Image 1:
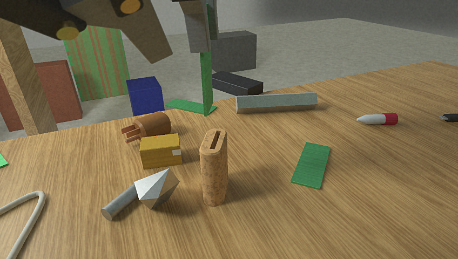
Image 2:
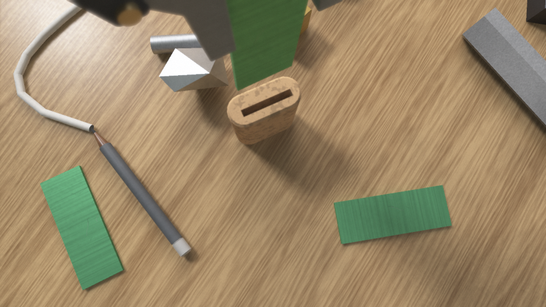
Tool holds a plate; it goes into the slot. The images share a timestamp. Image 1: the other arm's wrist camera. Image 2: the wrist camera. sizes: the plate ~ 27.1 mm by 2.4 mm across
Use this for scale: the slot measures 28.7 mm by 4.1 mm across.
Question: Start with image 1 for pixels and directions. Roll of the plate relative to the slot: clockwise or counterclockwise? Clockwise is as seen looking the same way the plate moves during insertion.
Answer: Counterclockwise
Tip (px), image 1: (208, 109)
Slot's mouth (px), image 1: (215, 139)
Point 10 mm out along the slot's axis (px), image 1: (215, 128)
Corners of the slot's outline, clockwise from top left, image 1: (216, 130), (221, 130), (214, 149), (209, 148)
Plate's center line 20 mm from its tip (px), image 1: (207, 84)
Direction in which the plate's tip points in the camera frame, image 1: [0.02, 0.88, 0.47]
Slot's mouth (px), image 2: (267, 102)
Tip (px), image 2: (263, 76)
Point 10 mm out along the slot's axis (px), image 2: (267, 96)
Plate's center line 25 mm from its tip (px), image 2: (265, 50)
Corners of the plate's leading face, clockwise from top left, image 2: (235, 86), (289, 61), (291, 66), (237, 91)
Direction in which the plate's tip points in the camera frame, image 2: [-0.05, 0.16, 0.99]
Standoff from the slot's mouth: 27.4 mm
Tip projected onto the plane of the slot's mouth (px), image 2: (263, 95)
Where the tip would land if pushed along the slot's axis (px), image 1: (210, 138)
